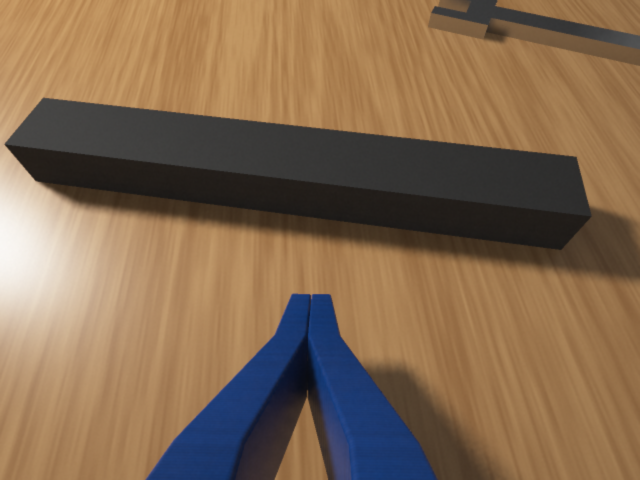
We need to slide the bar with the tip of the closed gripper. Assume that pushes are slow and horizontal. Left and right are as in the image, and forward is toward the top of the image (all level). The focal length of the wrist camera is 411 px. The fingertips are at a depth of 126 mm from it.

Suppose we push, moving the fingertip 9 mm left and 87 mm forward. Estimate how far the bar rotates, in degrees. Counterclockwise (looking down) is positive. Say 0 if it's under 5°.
11
